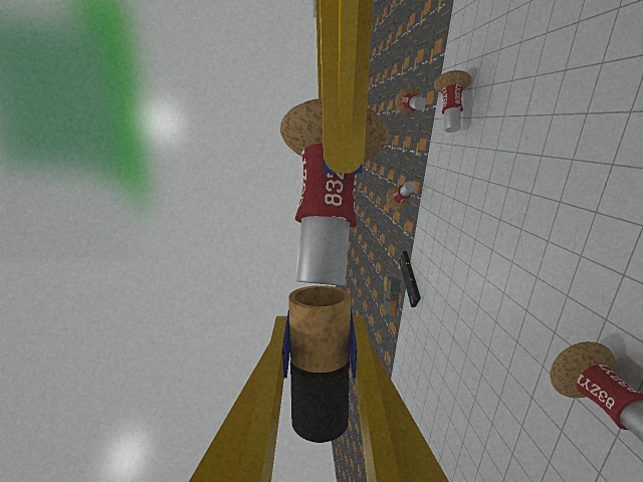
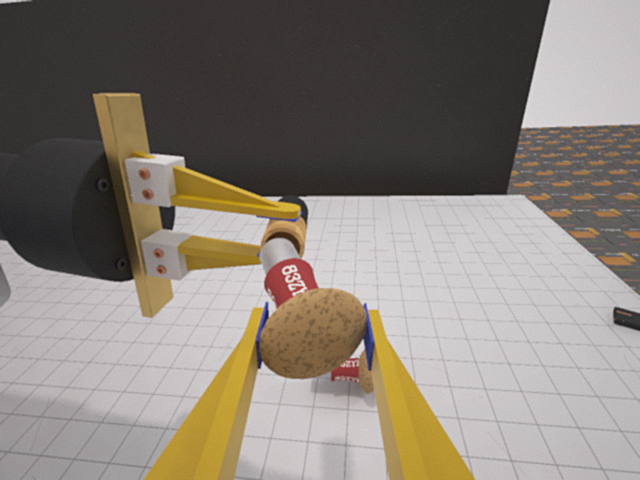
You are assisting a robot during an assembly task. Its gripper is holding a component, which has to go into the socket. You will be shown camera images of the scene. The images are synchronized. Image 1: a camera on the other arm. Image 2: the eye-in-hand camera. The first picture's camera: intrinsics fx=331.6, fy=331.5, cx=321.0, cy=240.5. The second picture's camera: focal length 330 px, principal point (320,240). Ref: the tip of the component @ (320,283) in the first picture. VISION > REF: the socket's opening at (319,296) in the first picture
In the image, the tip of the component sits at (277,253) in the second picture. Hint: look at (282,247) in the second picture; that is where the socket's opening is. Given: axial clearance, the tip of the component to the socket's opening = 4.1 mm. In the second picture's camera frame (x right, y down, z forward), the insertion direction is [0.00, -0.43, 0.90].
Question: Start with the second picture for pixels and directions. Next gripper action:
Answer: Swing the component's back end 22 deg left, pivoting on its tip. Shift the component 1.5 mm right. Then push it straight in.

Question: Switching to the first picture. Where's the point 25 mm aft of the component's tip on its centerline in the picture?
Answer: (328,190)

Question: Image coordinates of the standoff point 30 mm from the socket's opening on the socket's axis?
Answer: (319,181)

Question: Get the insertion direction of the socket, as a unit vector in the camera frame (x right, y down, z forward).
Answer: [0.00, 0.98, 0.22]

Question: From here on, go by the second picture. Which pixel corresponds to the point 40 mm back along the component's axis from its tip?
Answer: (314,333)

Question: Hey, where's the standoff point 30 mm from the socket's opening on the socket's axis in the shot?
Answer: (271,294)

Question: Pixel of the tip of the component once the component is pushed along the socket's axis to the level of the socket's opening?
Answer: (278,247)

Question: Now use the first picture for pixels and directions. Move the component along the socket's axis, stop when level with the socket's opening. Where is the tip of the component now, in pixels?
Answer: (320,298)

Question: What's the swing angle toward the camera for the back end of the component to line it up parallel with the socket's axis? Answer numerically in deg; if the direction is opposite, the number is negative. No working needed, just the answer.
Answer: 21

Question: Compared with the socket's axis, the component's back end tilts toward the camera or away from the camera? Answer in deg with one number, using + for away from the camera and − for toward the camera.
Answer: 21
